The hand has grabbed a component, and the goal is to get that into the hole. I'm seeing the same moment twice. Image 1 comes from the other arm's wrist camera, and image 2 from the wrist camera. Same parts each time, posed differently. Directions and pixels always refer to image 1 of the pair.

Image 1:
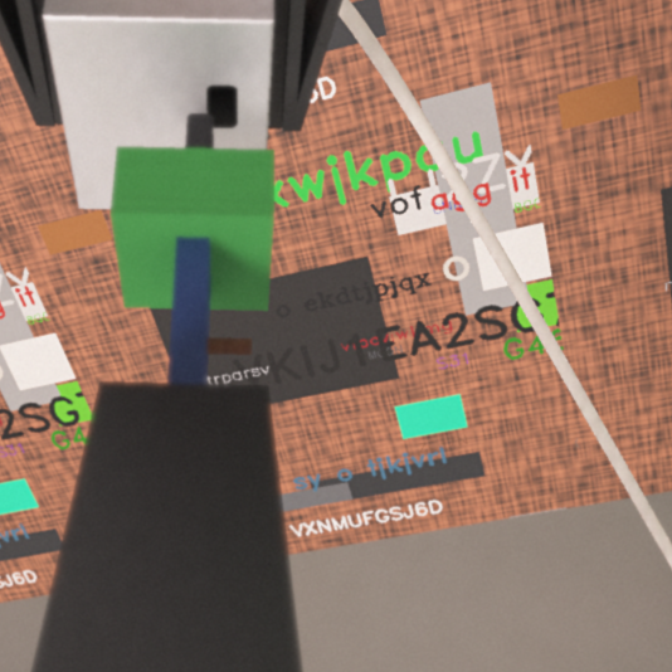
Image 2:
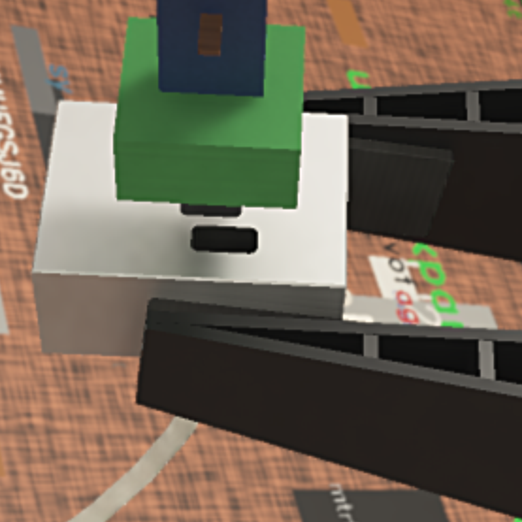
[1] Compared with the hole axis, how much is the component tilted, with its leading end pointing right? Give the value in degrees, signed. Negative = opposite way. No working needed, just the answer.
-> 0
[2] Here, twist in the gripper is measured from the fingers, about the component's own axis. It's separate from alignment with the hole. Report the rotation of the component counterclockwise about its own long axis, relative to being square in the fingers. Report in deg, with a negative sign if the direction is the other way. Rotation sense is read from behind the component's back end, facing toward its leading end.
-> 0
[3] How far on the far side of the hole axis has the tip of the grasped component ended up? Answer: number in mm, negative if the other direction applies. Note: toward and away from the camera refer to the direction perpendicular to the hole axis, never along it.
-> +1.8
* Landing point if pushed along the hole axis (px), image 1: [201, 116]
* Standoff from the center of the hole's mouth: 2.6 mm

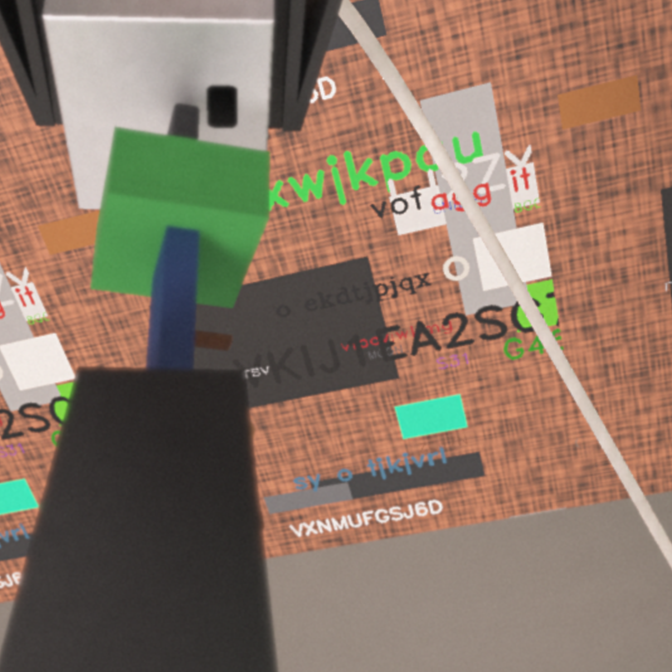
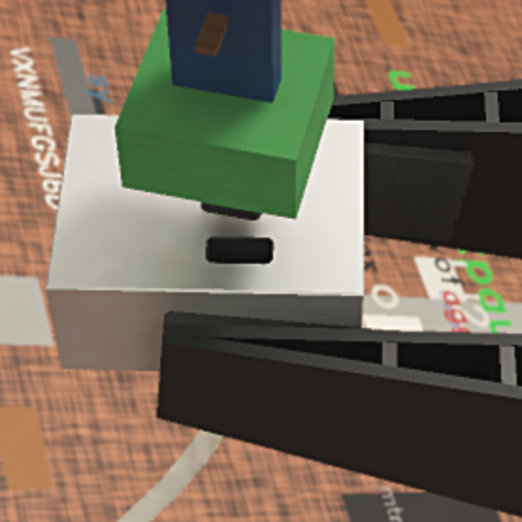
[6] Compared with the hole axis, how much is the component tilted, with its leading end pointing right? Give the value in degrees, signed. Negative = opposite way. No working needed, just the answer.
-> 0
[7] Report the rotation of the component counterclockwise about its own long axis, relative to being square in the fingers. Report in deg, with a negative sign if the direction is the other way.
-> -12
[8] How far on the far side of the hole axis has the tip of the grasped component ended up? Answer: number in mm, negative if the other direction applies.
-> +1.2
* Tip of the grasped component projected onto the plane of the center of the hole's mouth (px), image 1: [183, 111]
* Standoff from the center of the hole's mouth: 1.8 mm

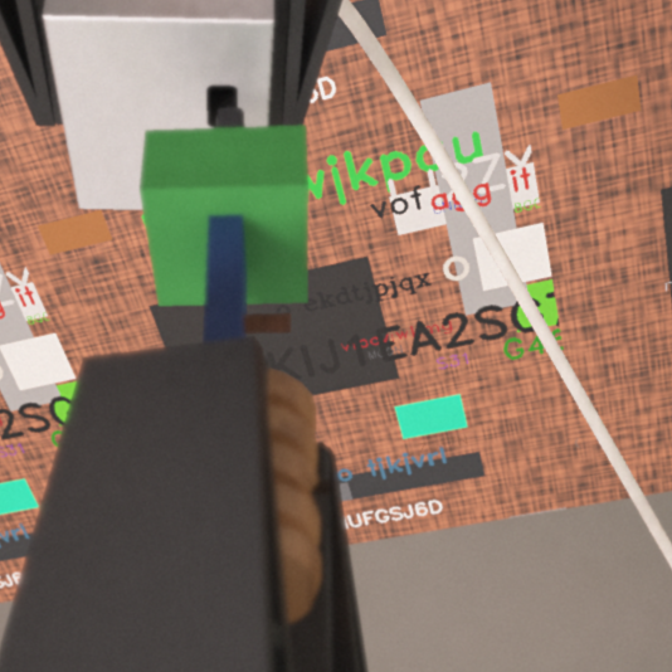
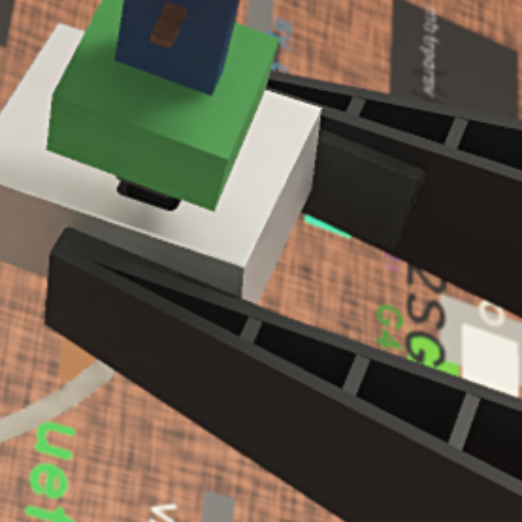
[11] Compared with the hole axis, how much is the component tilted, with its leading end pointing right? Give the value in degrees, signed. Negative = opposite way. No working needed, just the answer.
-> 0
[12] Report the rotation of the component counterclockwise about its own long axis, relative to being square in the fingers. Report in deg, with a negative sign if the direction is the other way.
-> -15
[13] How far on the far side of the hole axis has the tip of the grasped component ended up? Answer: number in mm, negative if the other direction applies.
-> -0.1
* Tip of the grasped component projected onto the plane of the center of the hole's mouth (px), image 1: [232, 107]
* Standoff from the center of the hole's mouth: 3.6 mm

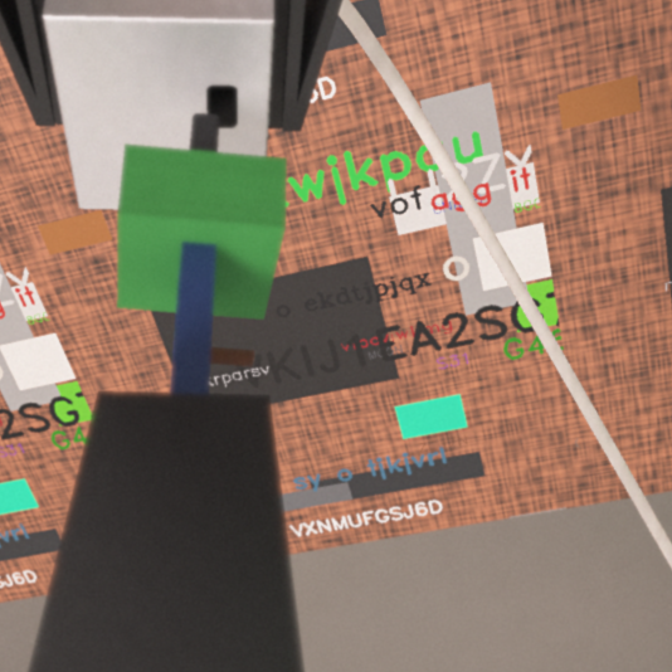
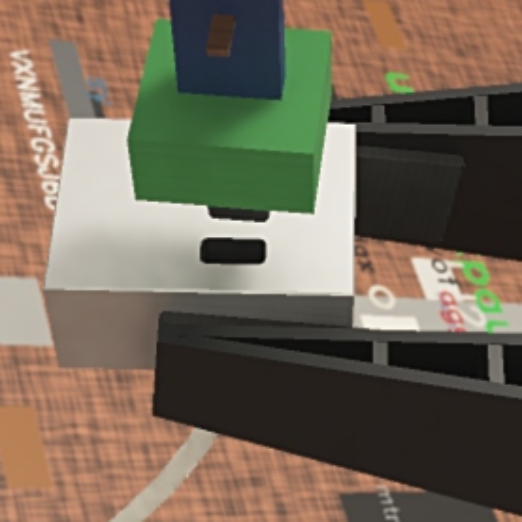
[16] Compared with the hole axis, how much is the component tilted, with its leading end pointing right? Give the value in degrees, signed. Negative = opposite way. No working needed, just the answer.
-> +1
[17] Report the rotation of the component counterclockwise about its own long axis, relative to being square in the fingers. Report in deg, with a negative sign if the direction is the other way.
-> -5
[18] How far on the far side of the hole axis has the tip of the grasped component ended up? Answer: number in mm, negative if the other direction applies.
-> -0.8
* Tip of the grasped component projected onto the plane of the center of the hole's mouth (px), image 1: [205, 102]
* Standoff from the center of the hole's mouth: 4.9 mm

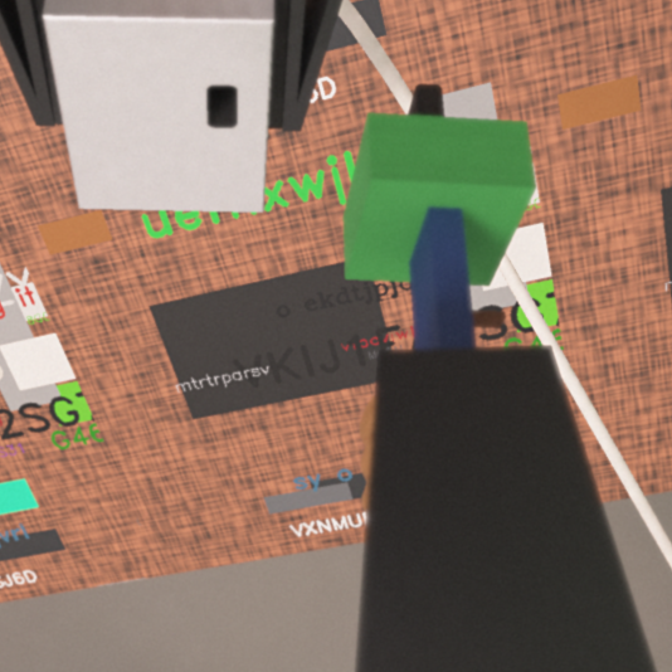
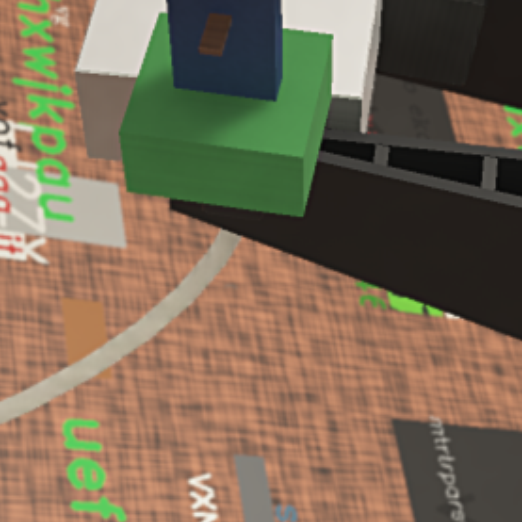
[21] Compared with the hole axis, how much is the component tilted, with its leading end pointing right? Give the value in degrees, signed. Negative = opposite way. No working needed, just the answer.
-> 0
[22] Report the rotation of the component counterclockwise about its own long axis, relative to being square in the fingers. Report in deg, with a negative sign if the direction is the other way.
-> -9
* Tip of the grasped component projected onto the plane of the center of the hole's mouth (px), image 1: [423, 102]
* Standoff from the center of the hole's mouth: 0.2 mm
